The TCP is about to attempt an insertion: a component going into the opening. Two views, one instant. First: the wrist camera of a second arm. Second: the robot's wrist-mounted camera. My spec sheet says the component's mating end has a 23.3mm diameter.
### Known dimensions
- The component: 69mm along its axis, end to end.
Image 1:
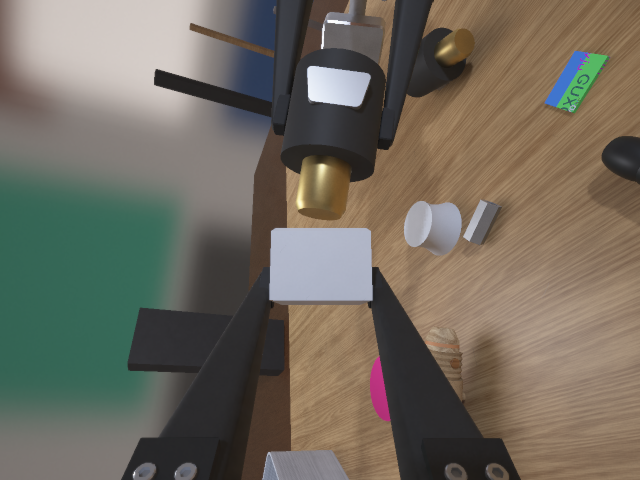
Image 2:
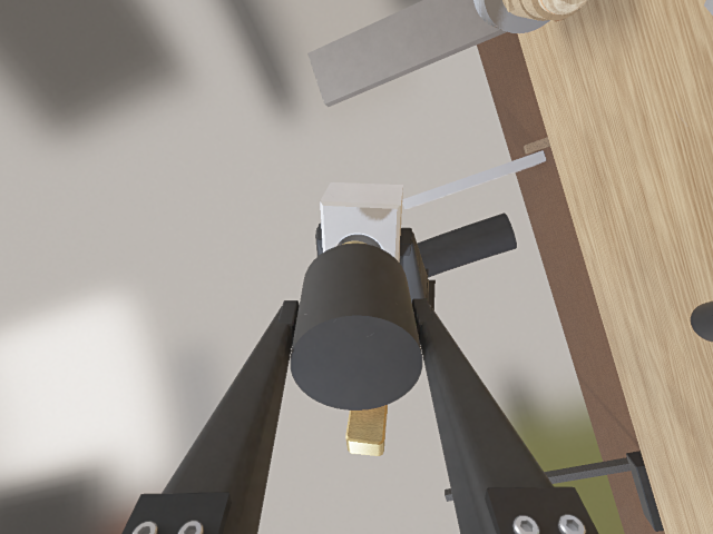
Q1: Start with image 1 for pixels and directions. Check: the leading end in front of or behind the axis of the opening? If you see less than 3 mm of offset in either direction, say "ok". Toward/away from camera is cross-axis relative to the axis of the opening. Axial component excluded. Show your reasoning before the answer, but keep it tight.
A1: Image 1: leading end at (319, 214), opening at (320, 237)
Image 2: leading end at (354, 259), opening at (359, 257)
Let g be the gap along the axis, d the offset away from image 1's camera, and s the offset to the right in image 1
s ≈ -0.3 mm
In image 1 it looks 10.4 mm out along the axis: 0.98 g - 0.21 d = 10.4
In image 2 it looks 1.5 mm out along the axis: 0.51 g - 0.84 d - 0.21 s = 1.5
Solving: g = 11.8 mm, d = 5.4 mm
Answer: behind
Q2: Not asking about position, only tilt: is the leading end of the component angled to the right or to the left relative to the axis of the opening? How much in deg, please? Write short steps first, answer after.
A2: Leading end at (319, 214)
50 mm back along its center line: (335, 114)
If it were straight, that would be at (319, 114)
The difference has a component of 15.4 px to the right
At about 2.07 px/mm, that's 15.4 / 2.07 = 7.4 mm
Its rear end leans asin(7.4 / 50) = 9° that way, so its leading end points to the left
Answer: left, 9°
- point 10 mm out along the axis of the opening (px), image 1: (320, 215)
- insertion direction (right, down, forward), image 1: [0.00, 0.98, -0.21]
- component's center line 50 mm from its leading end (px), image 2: (355, 329)
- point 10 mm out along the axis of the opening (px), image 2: (356, 267)
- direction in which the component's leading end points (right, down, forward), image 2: [-0.01, -0.54, 0.84]
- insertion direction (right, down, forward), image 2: [0.14, -0.51, 0.85]
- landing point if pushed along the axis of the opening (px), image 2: (358, 247)
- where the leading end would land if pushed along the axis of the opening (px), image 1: (319, 239)
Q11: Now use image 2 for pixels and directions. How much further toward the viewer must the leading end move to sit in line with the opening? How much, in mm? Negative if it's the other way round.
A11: -5.3
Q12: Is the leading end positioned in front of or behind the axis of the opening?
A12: in front
